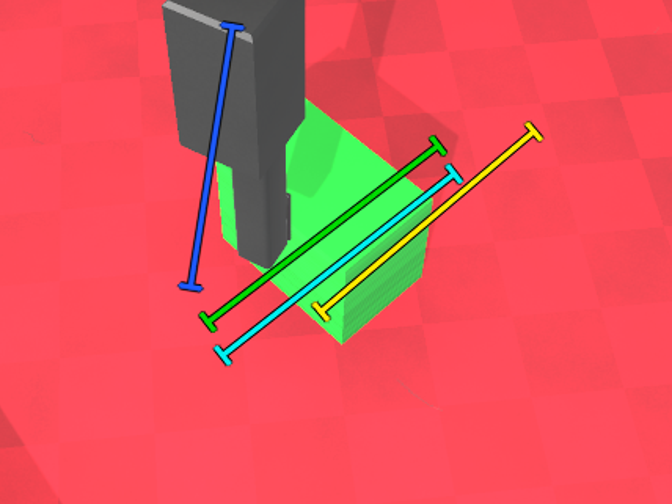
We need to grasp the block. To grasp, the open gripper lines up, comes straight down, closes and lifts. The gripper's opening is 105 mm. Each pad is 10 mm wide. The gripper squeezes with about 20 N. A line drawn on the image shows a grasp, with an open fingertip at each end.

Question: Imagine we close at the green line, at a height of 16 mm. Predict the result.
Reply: It's held firmly, and lifts cleanly.
